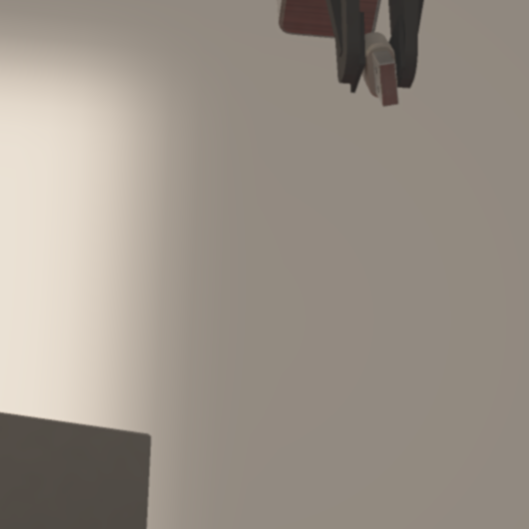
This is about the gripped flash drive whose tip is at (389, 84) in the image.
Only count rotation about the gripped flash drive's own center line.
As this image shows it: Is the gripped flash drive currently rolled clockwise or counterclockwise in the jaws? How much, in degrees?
14° counterclockwise

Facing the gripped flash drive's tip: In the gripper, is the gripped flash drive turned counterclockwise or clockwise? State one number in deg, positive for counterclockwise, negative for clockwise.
14

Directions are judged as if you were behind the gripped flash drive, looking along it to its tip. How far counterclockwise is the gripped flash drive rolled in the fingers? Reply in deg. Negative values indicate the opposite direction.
-14
